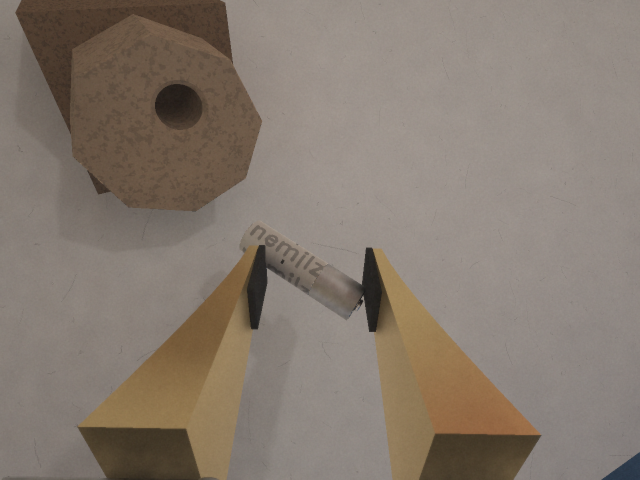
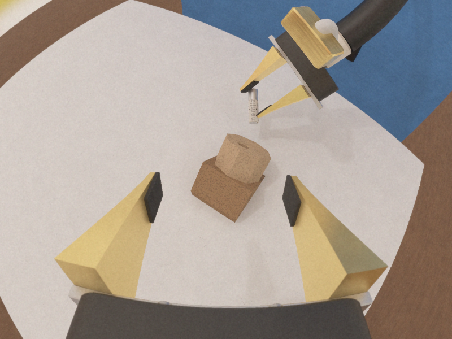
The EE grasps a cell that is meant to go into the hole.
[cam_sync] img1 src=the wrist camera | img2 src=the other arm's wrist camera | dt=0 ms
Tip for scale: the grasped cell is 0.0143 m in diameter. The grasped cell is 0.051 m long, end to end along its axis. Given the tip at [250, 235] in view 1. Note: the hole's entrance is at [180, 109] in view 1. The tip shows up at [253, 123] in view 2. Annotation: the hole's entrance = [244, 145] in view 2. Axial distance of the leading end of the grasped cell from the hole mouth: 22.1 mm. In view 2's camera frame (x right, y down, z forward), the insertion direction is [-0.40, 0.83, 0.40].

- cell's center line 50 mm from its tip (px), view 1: [357, 304]
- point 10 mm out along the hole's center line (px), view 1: [187, 119]
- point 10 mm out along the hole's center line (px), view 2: [247, 138]
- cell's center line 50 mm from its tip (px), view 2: [253, 89]
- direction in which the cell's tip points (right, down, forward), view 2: [-0.01, 1.00, -0.03]
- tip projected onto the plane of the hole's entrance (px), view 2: [246, 136]
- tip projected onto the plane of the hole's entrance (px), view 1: [232, 206]
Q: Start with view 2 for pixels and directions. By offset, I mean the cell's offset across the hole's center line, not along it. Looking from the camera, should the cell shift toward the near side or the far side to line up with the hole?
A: Near side
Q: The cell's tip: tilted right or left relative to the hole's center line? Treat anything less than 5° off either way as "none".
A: right
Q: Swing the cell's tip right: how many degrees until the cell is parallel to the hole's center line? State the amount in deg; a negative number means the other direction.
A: -26
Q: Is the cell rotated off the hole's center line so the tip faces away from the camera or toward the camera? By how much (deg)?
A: toward, 24°
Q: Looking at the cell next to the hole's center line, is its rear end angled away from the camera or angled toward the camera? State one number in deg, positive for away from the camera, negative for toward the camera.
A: +24
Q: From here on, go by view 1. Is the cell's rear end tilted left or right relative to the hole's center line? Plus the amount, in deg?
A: right, 30°
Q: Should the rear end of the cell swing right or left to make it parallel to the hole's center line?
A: left
